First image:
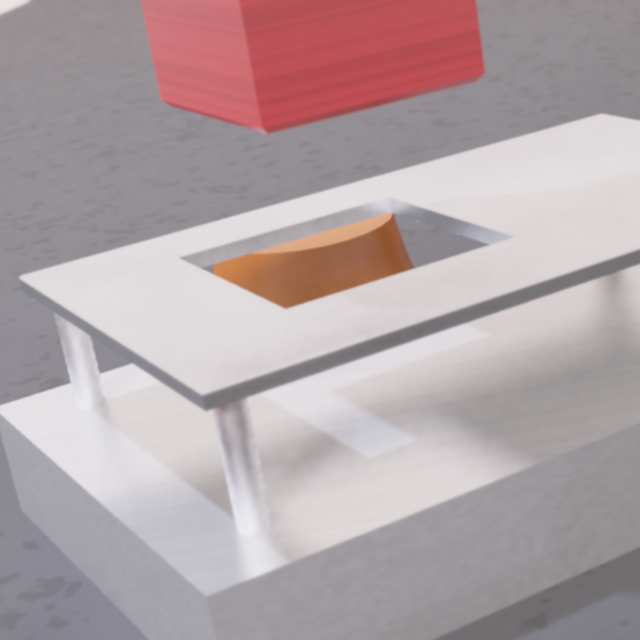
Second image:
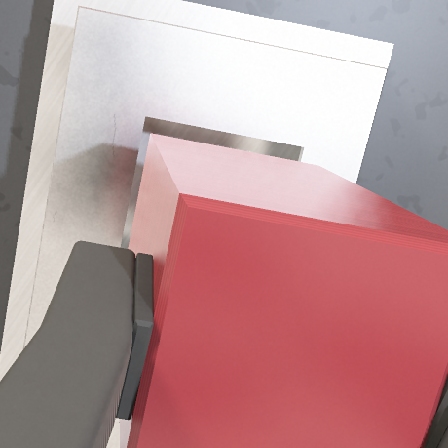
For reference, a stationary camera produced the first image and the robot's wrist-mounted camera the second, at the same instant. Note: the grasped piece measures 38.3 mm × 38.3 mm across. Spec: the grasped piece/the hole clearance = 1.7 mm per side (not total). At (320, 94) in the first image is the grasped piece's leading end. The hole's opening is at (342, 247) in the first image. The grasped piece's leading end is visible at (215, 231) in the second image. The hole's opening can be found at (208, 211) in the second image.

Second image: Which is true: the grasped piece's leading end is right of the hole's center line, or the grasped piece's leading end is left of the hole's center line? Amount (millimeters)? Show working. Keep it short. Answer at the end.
Tip at (215, 231), hole at (208, 211)
Gap along the axis ≈ 25.7 mm
Pushed straight in, it lands at (203, 210)
Its miss has a component of 4.8 px left
Scale that way ≈ 3.8 px/mm
Offset = 4.8 / 3.8 = 1.3 mm
Answer: 1.3 mm left
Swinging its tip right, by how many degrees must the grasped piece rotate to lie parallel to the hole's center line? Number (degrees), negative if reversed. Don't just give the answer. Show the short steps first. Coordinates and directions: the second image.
Tip at (215, 231)
50 mm back along its center line: (254, 296)
If it were straight, that would be at (254, 295)
The difference has a component of 0.5 px left
At about 6.02 px/mm, that's 0.5 / 6.02 = 0.1 mm
Its back end leans asin(0.1 / 50) = 0° that way
Answer: 0
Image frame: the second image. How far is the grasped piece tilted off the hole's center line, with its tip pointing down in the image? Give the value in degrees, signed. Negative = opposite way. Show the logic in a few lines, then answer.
Tip at (215, 231)
50 mm back along its center line: (254, 296)
If it were straight, that would be at (254, 295)
The difference has a component of 0.8 px down in the image
At about 5.79 px/mm, that's 0.8 / 5.79 = 0.1 mm
Its back end leans asin(0.1 / 50) = 0° that way
Answer: 0
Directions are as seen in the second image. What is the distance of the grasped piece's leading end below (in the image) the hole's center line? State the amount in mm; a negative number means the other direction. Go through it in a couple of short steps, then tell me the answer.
Tip at (215, 231), hole at (208, 211)
Gap along the axis ≈ 25.7 mm
Pushed straight in, it lands at (203, 210)
Its miss has a component of 0.5 px up in the image
Scale that way ≈ 3.77 px/mm
Offset = 0.5 / 3.77 = 0.1 mm
Answer: -0.1
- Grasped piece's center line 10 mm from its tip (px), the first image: (309, 31)
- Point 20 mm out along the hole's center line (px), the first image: (322, 128)
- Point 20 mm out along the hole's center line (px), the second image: (218, 227)
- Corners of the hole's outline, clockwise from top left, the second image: (145, 116), (304, 147), (266, 299), (115, 273)
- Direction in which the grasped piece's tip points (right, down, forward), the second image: [-0.02, -0.28, 0.96]
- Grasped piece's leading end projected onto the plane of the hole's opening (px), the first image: (346, 248)
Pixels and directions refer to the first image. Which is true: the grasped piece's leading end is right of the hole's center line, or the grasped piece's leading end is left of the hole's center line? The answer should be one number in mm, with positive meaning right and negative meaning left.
+0.6
